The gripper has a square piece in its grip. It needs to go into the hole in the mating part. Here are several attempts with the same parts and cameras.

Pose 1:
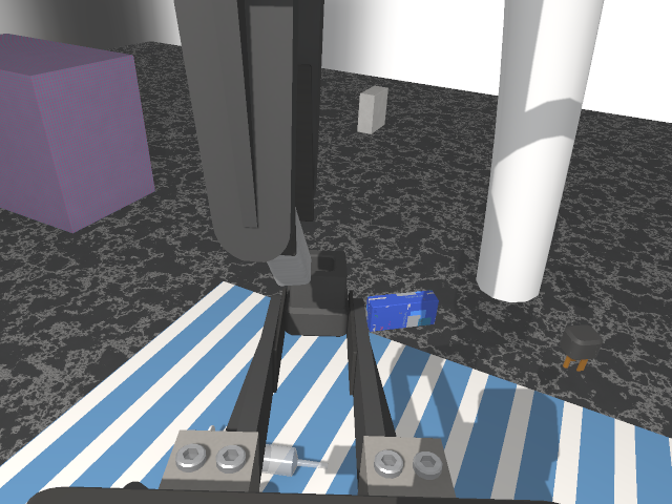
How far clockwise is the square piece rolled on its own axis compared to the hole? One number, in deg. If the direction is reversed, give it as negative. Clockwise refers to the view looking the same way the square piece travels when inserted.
1
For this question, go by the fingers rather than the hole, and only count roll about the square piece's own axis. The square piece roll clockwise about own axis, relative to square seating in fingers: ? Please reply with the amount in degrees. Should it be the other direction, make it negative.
-8
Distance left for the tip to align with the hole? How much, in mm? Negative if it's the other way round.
-7.5
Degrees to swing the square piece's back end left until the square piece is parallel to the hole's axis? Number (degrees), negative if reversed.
-10
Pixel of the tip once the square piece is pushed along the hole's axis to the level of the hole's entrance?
[293, 315]

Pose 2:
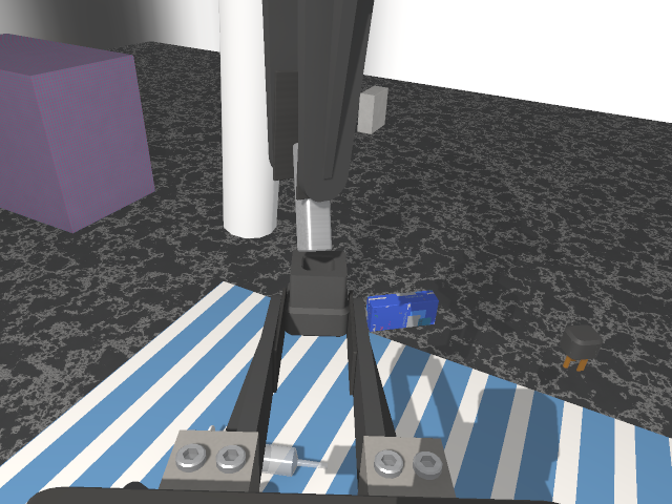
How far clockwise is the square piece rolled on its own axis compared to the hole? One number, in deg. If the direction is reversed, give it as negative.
-30
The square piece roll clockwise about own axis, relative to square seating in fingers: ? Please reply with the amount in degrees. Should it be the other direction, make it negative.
3
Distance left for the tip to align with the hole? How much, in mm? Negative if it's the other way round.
-1.7
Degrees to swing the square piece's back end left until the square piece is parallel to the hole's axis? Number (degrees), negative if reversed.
-5
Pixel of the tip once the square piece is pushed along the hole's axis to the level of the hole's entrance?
[314, 264]

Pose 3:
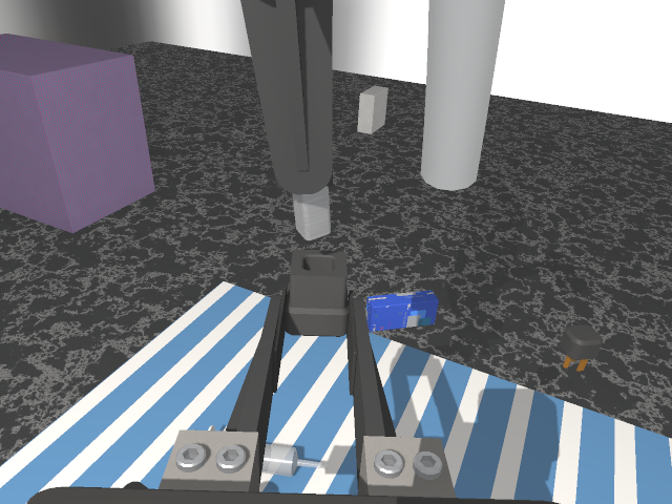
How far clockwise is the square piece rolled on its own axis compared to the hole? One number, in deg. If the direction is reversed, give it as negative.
-27
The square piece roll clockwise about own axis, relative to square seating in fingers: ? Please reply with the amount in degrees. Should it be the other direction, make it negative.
-27
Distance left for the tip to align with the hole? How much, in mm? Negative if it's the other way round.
-2.3
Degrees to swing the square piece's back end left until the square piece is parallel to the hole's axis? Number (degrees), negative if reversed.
-6
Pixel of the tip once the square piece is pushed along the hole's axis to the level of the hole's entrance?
[312, 264]

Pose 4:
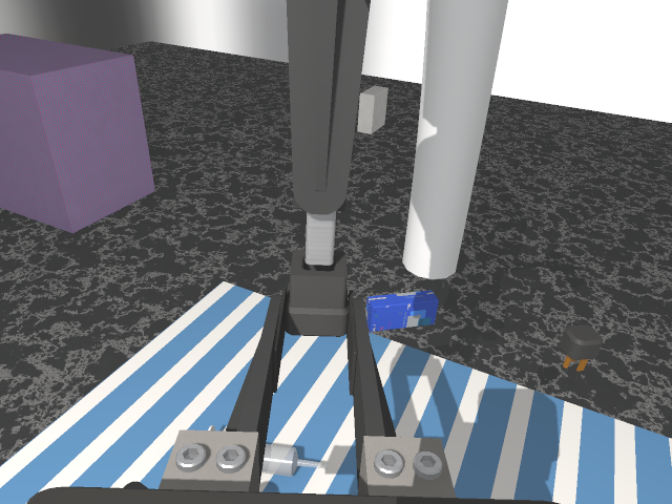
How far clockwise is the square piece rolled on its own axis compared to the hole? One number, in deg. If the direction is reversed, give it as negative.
0
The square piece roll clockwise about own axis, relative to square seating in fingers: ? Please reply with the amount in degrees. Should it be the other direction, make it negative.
0
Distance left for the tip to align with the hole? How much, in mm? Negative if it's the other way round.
0.0
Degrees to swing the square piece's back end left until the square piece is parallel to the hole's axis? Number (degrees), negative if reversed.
0
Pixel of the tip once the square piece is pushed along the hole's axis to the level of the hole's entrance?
[319, 262]

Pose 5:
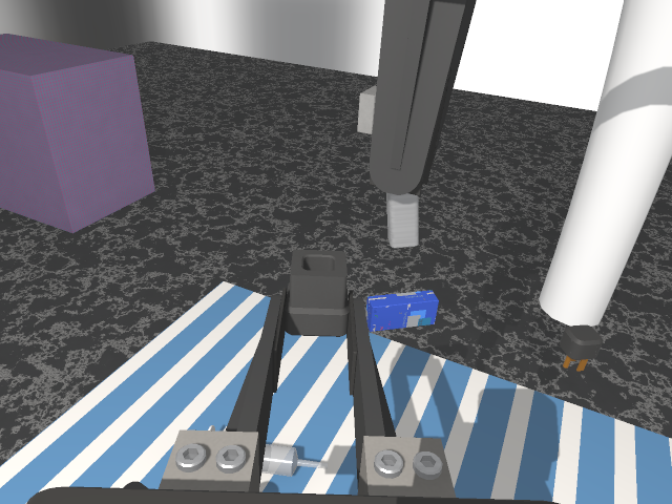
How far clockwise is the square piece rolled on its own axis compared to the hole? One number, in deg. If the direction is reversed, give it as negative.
0
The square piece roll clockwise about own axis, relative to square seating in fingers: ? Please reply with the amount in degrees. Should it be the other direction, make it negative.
-21
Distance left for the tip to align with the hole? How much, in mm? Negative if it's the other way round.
27.9
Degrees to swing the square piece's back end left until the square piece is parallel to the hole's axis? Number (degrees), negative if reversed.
-8
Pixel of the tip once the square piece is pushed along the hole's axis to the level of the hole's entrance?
[400, 265]

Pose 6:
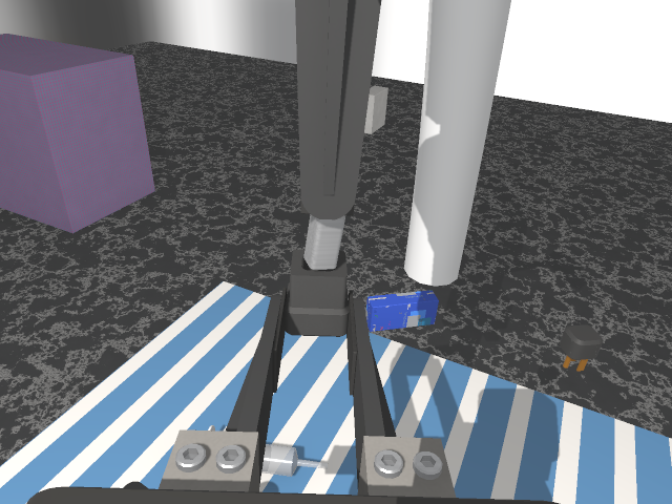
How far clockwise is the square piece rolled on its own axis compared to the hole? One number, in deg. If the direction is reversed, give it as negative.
-19
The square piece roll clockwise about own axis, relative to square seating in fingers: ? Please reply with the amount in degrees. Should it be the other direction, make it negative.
-19
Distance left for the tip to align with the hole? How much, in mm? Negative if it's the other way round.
0.2
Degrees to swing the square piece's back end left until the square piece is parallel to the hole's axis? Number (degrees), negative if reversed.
6
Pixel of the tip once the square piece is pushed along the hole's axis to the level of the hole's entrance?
[319, 266]

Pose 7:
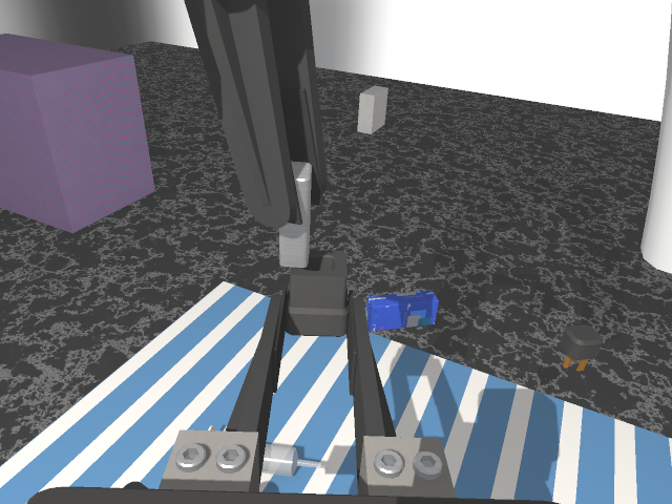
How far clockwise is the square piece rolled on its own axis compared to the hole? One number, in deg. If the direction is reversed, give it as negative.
2
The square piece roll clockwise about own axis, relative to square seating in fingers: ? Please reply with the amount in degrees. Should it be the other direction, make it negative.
-28
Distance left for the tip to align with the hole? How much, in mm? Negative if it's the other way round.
-8.4
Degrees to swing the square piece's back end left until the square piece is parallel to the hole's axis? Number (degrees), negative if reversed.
0
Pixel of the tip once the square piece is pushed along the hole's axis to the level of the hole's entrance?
[294, 262]

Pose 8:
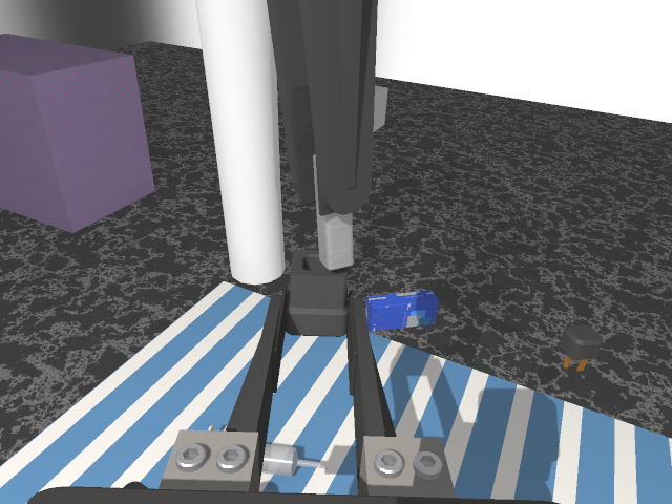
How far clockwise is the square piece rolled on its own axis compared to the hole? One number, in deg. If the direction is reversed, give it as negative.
-21
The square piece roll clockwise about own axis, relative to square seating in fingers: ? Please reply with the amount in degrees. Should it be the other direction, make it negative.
12
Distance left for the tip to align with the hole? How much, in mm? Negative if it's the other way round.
5.9
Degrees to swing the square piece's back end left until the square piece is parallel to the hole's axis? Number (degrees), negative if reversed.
-6
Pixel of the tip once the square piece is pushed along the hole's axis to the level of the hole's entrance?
[336, 271]
